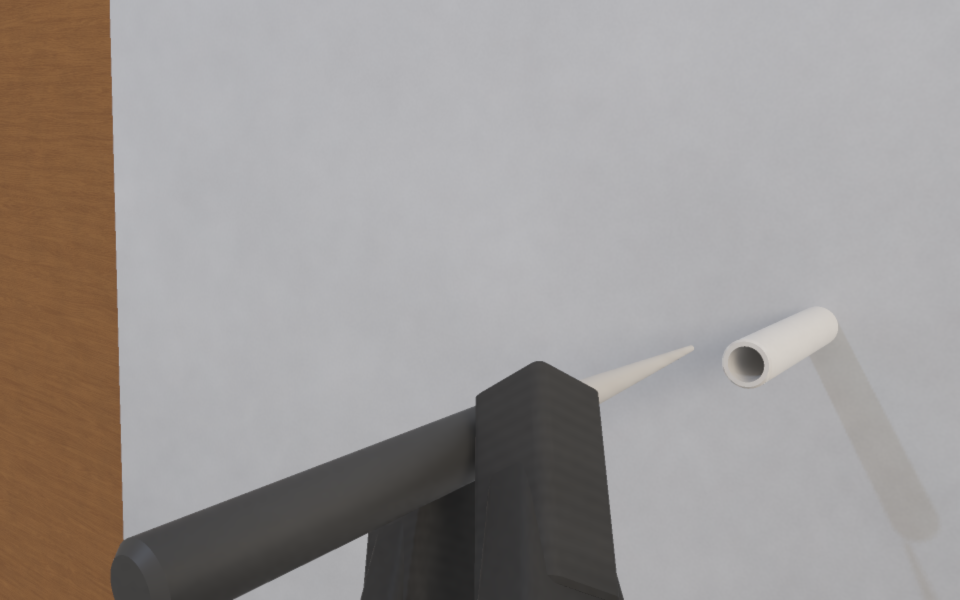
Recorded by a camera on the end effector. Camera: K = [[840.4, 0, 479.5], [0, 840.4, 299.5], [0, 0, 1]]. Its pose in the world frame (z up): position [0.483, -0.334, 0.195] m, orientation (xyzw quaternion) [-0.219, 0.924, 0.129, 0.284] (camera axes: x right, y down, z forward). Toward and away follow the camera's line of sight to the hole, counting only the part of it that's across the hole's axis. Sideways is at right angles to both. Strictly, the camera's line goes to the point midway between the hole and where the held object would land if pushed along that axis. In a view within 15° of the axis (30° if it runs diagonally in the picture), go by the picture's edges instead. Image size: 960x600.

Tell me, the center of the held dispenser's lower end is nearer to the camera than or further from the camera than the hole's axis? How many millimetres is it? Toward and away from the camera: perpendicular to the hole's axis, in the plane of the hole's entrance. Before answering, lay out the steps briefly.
Tip at [691, 348], hole at [745, 364]
Gap along the axis ≈ 10.6 mm
Pushed straight in, it lands at [713, 338]
Its miss has a component of 16.9 px further from the camera
Scale that way ≈ 5.32 px/mm
Offset = 16.9 / 5.32 = 3.2 mm
Answer: Further, 3.2 mm
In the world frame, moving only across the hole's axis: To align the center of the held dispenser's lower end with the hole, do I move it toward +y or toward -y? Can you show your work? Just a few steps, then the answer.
Move toward the bottom of the picture ≈ 6.5 mm, along [-0.82, 0.57, 0.00]
Move further from the camera ≈ -3.2 mm, along [0.57, 0.82, 0.00]
y: 6.5 × 0.57 + -3.2 × 0.82 = 1.1 mm
Answer: +y
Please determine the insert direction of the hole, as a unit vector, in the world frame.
[0.00, 0.00, -1.00]
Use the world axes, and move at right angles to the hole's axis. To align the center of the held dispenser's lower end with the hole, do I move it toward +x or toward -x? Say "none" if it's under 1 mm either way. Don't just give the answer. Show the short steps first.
Move toward the bottom of the picture ≈ 6.5 mm, along [-0.82, 0.57, 0.00]
Move further from the camera ≈ -3.2 mm, along [0.57, 0.82, 0.00]
x: 6.5 × -0.82 + -3.2 × 0.57 = -7.2 mm
Answer: -x
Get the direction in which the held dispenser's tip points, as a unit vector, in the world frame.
[-0.03, -0.04, -1.00]
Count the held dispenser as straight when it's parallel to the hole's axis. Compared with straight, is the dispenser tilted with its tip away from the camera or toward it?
It's tilted with its tip toward the camera.
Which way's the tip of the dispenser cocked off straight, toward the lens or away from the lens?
Toward
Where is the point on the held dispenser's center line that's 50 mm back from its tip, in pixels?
[523, 421]
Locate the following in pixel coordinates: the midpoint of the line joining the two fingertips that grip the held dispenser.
[480, 424]
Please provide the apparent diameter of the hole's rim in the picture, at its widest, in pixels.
38 px
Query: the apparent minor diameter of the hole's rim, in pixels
35 px
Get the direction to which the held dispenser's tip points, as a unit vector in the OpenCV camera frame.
[0.61, -0.14, 0.78]
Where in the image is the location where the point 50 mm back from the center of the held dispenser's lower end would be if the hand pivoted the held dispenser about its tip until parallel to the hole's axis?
[537, 412]
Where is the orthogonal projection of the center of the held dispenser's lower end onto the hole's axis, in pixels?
[725, 375]
